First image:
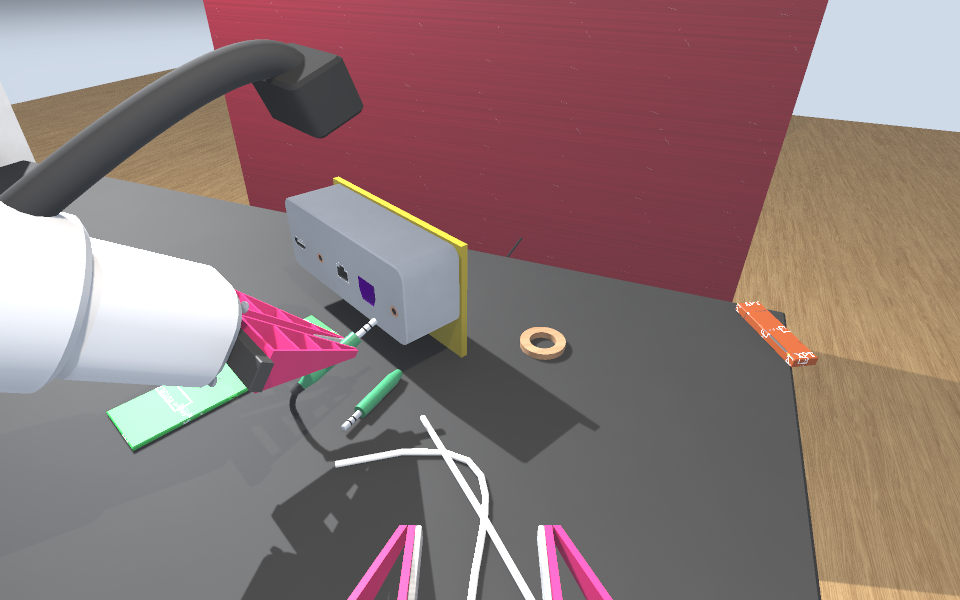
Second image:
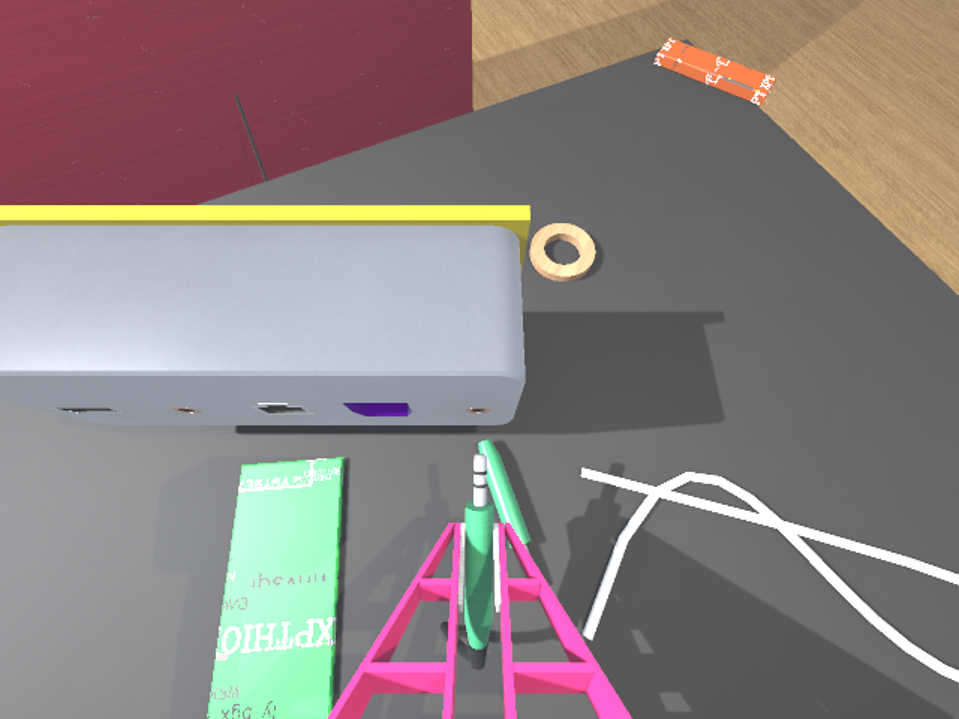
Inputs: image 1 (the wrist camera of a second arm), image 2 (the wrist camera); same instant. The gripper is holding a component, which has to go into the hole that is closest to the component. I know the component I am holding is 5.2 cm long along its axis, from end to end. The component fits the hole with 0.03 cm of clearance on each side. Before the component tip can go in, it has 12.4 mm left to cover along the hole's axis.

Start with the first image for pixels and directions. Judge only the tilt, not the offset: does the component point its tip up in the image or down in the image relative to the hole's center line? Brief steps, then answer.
Tip at (376, 319)
50 mm back along its center line: (304, 383)
If it were straight, that would be at (291, 358)
The difference has a component of 28.8 px down in the image
At about 1.96 px/mm, that's 28.8 / 1.96 = 14.7 mm
Its tail end leans asin(14.7 / 50) = 17° that way, so its tip points up in the image
Answer: up

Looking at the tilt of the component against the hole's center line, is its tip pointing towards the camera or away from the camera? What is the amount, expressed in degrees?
towards, 15°
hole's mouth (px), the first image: (394, 311)
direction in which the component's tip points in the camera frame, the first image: [0.69, -0.65, 0.31]
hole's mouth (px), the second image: (478, 410)
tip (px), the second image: (480, 454)
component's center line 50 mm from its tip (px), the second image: (478, 636)
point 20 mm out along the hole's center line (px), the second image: (478, 483)
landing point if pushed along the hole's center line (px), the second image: (480, 410)
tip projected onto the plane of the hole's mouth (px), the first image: (394, 311)
